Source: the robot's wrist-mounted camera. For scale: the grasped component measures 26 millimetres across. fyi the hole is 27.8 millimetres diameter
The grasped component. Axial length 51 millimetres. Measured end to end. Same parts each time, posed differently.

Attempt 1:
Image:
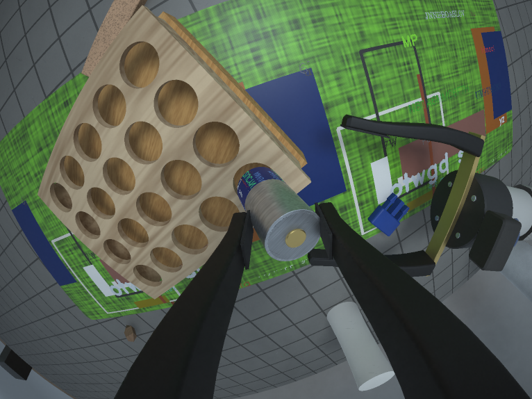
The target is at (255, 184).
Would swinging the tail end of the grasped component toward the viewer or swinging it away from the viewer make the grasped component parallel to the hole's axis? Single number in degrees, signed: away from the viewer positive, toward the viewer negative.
3
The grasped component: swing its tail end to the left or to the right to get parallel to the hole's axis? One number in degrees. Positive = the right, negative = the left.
-18
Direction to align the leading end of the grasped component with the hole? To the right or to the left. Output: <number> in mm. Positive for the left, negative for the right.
2

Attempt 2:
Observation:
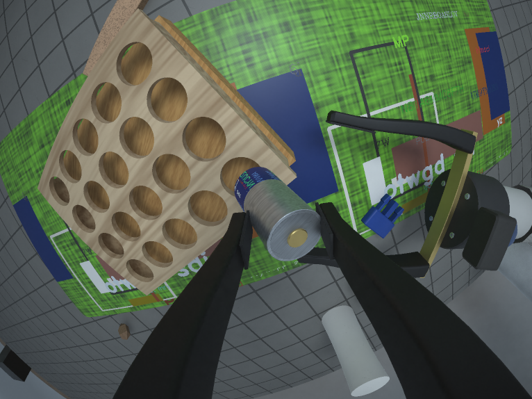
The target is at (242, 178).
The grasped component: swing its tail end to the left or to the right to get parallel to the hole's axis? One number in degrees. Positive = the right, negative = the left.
-22
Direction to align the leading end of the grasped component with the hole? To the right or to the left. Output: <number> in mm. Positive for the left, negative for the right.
9

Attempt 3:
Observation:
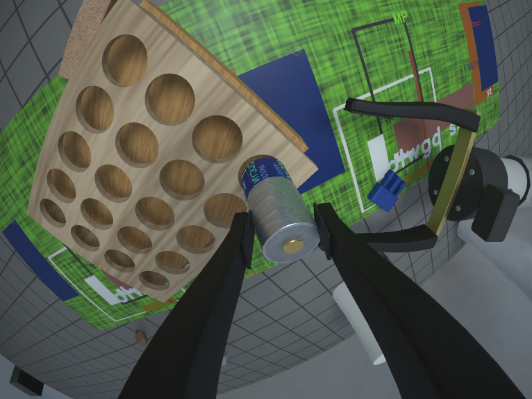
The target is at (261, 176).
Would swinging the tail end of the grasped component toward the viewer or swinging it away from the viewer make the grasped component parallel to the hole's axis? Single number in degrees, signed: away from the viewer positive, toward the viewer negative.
-7
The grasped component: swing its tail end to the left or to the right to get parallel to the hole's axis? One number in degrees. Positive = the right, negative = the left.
-7
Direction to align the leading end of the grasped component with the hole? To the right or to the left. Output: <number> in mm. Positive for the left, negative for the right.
1

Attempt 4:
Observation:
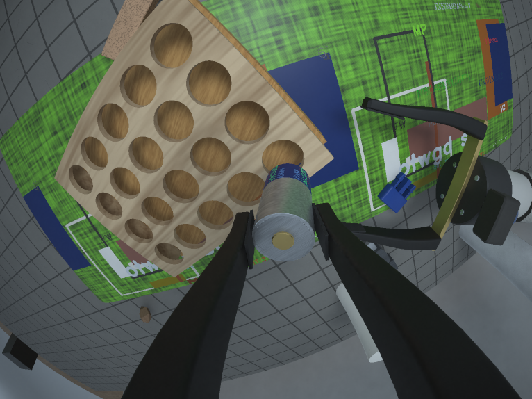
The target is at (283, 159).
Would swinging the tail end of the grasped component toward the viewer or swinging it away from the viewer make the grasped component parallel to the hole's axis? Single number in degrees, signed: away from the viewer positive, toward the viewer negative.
5
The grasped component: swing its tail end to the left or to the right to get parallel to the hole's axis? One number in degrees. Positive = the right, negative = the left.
7
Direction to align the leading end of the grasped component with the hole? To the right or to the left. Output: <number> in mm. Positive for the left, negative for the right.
1

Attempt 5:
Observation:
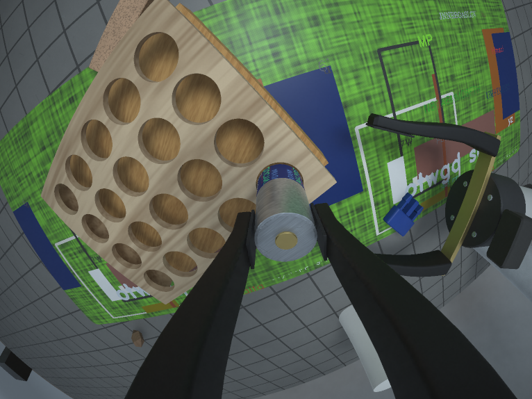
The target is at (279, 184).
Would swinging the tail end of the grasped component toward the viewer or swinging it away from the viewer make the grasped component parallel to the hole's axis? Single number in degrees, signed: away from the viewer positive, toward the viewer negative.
0
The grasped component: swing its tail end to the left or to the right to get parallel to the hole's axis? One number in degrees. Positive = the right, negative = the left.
0
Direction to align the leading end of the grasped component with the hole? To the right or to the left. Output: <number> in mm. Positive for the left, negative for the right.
0

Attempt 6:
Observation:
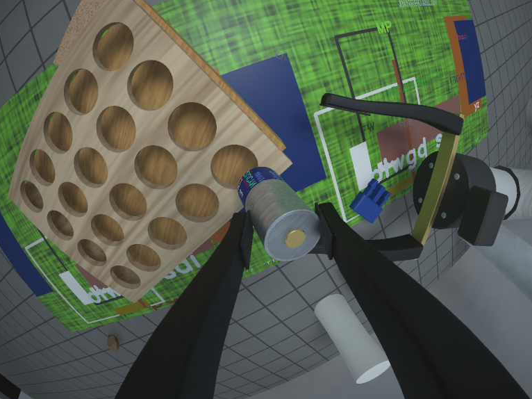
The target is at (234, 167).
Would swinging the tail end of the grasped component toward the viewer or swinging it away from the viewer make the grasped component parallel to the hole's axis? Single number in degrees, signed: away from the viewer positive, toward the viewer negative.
0
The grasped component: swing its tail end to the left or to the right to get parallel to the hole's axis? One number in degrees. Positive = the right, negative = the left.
-11
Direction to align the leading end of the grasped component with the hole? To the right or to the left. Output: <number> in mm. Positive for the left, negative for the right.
13

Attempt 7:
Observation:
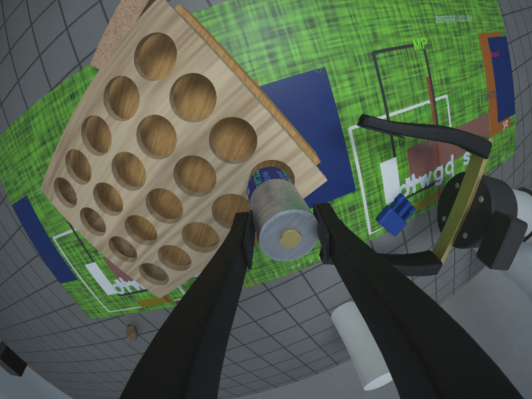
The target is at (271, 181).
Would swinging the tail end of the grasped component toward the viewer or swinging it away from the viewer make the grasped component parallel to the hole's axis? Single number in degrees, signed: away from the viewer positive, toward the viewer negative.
2
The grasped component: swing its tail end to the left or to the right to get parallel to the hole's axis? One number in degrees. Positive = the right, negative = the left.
-9
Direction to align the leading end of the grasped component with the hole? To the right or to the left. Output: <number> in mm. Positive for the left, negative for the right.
-2
